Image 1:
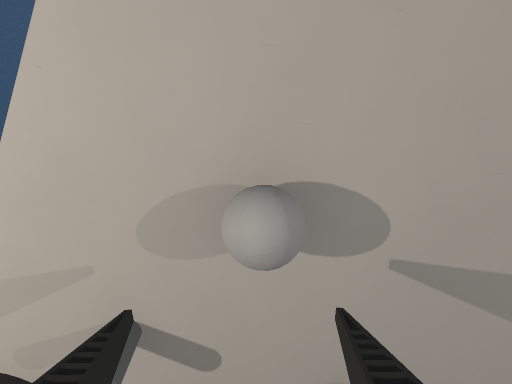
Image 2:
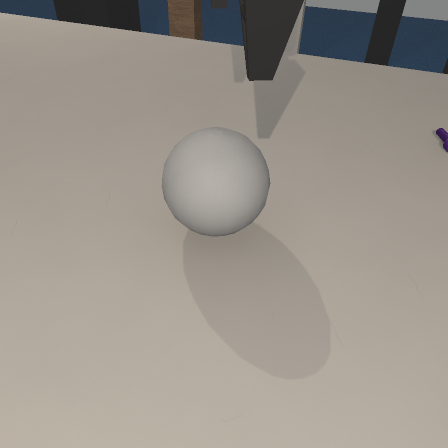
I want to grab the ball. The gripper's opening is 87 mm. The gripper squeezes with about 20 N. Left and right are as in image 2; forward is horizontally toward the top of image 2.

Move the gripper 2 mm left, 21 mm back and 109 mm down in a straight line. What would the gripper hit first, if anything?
The ball
